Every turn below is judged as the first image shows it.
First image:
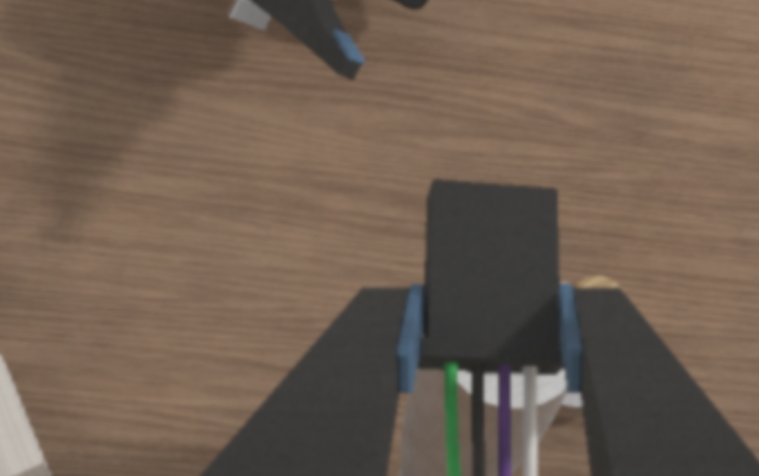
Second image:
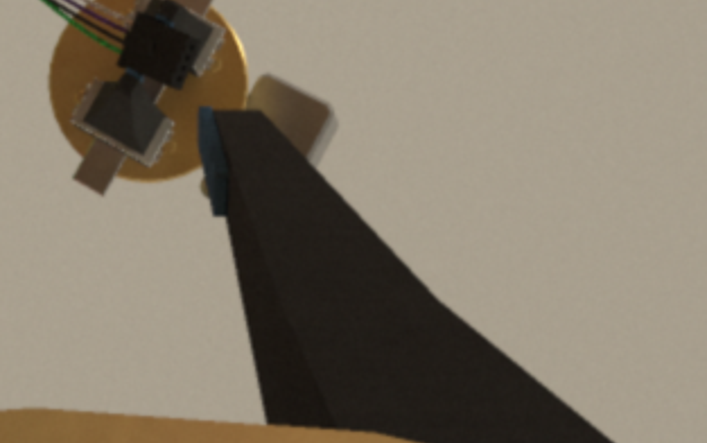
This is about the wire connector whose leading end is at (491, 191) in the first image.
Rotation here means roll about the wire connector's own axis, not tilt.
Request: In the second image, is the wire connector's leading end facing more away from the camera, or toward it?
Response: toward
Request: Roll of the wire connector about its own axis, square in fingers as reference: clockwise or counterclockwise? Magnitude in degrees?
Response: 11 degrees clockwise
